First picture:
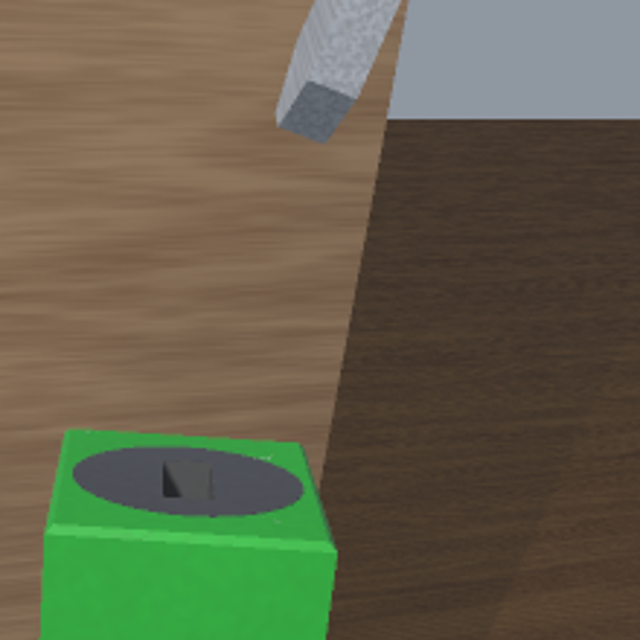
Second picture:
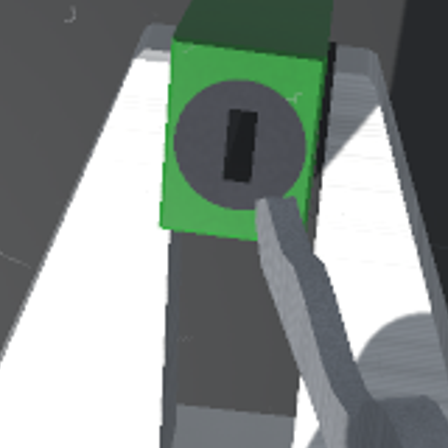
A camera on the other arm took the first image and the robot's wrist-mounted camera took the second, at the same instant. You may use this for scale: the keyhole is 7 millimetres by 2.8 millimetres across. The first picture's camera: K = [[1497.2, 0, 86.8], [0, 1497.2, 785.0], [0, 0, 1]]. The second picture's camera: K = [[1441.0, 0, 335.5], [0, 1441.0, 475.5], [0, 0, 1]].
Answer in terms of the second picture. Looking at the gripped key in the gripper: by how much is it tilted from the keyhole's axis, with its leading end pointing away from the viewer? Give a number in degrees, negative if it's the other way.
-10

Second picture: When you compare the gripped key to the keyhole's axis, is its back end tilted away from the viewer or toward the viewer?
away

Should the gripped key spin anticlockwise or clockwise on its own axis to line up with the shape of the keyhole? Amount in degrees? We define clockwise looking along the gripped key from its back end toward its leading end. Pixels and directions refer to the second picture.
3 degrees clockwise

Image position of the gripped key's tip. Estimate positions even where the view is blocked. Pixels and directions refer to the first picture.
[299, 128]

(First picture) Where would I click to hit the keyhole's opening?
[187, 479]

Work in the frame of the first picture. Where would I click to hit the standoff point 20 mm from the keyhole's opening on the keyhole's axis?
[223, 77]

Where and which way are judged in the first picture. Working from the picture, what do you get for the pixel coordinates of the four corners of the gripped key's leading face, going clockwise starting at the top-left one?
[275, 113], [321, 131], [324, 144], [277, 126]

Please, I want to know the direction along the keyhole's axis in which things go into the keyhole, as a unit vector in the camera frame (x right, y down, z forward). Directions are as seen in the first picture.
[-0.05, 0.88, 0.48]

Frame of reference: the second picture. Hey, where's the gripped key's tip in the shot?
[270, 210]

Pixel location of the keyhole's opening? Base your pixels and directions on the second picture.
[240, 146]

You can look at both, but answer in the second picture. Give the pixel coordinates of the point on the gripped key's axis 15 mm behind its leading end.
[310, 314]

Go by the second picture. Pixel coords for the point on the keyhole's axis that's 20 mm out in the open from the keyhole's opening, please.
[221, 213]

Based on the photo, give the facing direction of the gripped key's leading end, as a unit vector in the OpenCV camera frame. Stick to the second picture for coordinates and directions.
[-0.24, -0.67, 0.71]

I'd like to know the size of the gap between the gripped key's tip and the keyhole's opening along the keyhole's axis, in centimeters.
1.79

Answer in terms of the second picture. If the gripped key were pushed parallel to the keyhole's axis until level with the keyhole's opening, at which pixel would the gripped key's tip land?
[281, 150]

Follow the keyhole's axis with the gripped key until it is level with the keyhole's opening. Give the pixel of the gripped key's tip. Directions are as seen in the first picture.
[260, 483]
